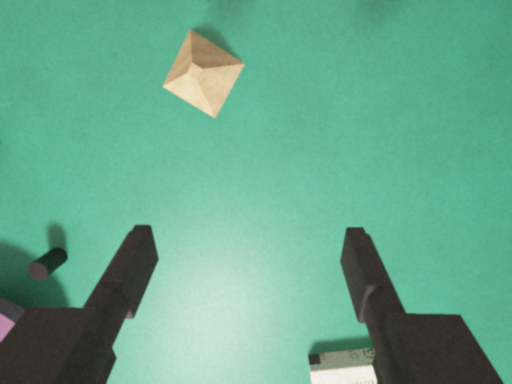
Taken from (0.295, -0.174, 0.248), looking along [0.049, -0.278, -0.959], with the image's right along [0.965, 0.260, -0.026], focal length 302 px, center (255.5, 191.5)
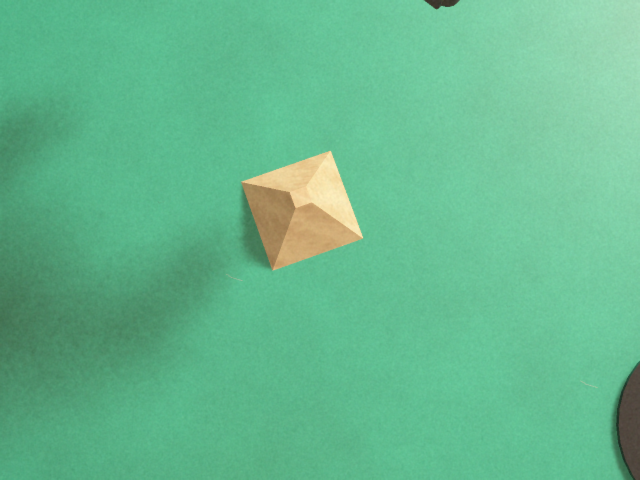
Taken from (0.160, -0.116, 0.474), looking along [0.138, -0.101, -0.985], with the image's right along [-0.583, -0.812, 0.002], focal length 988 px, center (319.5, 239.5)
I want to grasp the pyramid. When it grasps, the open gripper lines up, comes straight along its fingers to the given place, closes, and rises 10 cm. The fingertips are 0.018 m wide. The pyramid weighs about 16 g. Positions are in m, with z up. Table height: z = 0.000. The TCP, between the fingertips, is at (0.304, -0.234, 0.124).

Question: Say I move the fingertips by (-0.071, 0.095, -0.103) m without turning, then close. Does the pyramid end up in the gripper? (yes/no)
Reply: no
